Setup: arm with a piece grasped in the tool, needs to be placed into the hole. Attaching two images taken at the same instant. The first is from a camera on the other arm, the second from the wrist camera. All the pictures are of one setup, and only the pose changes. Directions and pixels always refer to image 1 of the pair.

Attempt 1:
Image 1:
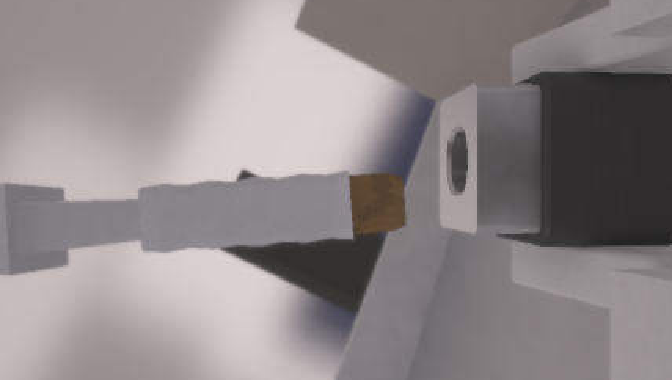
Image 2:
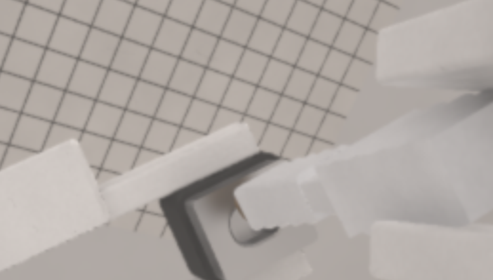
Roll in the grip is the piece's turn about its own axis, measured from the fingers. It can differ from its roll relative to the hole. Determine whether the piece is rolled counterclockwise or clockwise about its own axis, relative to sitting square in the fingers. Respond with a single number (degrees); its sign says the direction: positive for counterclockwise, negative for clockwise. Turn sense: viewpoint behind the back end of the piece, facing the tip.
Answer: 29
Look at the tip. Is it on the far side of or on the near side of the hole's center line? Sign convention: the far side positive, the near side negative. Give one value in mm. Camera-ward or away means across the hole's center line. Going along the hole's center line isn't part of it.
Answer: 0
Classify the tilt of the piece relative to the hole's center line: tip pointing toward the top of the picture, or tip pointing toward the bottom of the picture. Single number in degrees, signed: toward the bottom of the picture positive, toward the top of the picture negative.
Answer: -4
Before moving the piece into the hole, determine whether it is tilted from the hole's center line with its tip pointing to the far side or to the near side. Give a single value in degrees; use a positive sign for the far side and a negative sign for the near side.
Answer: -5
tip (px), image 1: x=402, y=201
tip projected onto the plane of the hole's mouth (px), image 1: x=456, y=201

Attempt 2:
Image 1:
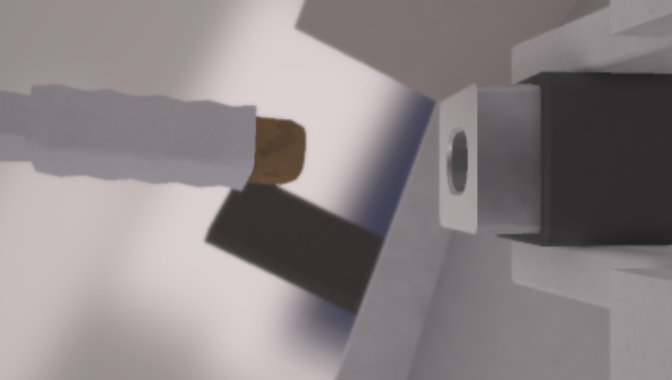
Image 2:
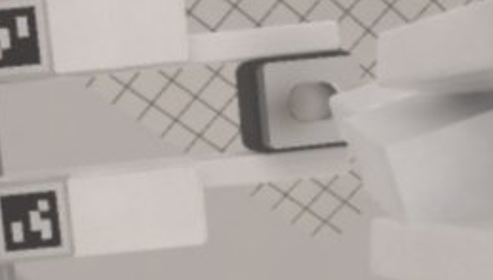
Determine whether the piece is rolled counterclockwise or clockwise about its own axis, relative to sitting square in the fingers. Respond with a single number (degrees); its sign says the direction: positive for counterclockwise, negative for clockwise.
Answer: 22
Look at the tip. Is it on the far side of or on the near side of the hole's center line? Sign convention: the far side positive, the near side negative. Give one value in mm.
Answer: 3
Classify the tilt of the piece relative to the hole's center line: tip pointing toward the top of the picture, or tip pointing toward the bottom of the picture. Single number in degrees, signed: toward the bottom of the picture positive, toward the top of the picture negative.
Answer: 5
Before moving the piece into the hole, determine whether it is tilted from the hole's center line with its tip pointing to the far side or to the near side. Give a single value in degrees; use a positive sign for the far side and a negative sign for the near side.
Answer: 9
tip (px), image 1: x=299, y=154
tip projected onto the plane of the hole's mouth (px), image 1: x=451, y=154

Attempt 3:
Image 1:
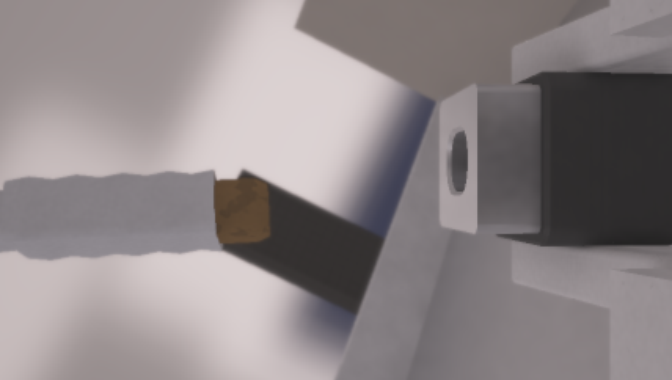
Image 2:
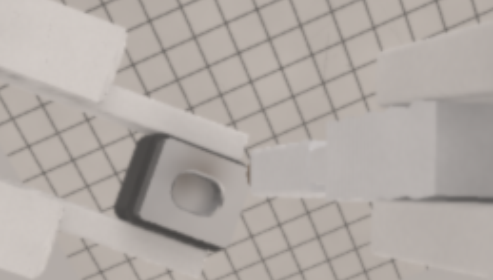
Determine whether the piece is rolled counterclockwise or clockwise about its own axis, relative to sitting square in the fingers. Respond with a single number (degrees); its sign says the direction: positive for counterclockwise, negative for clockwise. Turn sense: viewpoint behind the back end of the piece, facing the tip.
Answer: 0
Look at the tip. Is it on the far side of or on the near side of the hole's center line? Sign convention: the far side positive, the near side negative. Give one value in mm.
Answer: 6
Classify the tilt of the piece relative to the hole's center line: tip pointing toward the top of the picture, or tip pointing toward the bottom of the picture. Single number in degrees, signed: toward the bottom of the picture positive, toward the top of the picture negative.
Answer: -2
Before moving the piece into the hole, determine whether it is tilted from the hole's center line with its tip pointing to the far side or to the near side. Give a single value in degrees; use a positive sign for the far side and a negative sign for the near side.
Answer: 0
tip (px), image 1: x=268, y=209
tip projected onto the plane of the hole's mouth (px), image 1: x=446, y=209

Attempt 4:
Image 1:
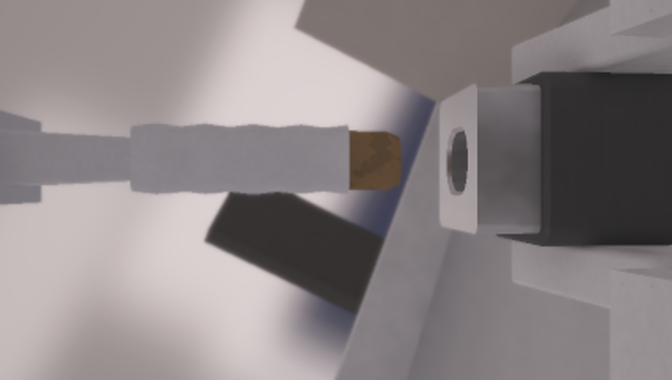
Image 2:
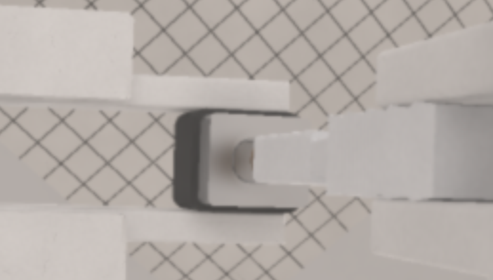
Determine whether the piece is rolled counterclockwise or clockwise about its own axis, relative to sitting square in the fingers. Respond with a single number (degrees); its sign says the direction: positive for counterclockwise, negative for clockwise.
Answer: 0
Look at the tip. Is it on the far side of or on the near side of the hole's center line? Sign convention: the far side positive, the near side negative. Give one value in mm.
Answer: 0
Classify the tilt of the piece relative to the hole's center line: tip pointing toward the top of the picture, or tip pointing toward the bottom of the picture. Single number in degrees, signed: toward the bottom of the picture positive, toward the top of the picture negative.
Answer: 0
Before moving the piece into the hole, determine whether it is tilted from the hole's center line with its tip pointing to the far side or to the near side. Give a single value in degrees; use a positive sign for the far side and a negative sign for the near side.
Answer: 0
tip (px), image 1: x=396, y=161
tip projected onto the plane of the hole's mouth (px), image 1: x=456, y=161
